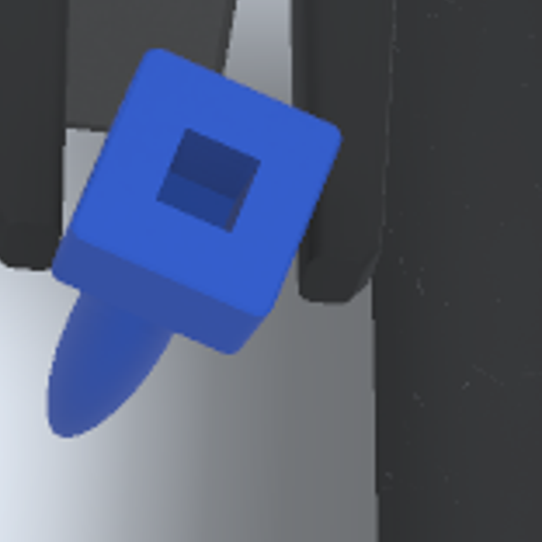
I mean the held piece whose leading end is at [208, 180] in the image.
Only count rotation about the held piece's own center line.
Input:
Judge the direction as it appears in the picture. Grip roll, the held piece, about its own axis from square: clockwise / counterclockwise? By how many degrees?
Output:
clockwise, 18°
